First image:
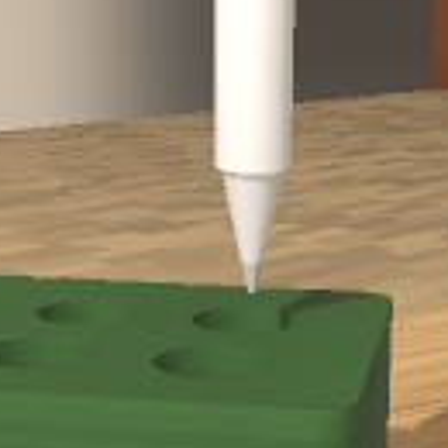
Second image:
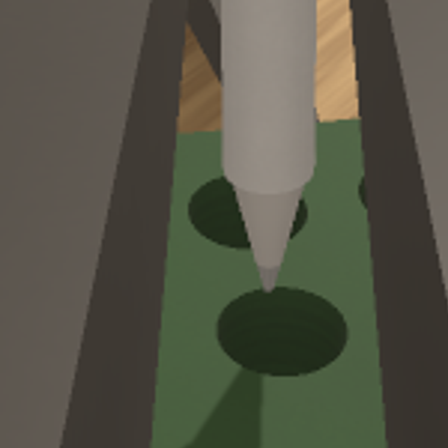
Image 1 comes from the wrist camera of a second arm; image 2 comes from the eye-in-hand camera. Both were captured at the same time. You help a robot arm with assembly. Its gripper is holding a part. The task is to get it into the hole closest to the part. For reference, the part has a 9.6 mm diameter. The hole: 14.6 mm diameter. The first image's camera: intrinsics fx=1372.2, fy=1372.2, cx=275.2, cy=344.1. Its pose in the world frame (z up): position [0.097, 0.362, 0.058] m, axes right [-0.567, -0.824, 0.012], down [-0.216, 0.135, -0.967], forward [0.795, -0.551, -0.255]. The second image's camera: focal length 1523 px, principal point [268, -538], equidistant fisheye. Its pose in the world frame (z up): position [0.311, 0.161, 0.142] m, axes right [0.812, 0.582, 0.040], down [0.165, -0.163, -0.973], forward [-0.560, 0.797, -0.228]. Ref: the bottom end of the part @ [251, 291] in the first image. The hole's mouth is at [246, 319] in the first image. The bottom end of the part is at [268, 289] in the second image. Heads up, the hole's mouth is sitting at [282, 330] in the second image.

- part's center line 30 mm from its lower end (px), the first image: [253, 58]
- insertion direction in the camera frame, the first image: [-0.01, 0.97, 0.25]
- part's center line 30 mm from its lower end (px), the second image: [268, 63]
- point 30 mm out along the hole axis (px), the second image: [295, 127]
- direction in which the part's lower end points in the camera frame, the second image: [0.00, 0.99, 0.13]
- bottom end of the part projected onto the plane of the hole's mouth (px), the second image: [267, 316]
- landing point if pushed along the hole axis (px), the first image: [251, 324]
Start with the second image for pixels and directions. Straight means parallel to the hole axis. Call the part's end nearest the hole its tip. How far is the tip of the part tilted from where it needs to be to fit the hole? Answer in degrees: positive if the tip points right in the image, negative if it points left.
+3°
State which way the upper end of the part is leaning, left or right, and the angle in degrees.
Left, 3 degrees
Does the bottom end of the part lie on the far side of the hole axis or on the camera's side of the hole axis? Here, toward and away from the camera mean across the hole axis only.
far side
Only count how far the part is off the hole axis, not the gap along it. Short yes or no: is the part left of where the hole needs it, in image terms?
Yes
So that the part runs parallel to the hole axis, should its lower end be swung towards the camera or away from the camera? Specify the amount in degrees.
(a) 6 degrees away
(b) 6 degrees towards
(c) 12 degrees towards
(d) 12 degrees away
a
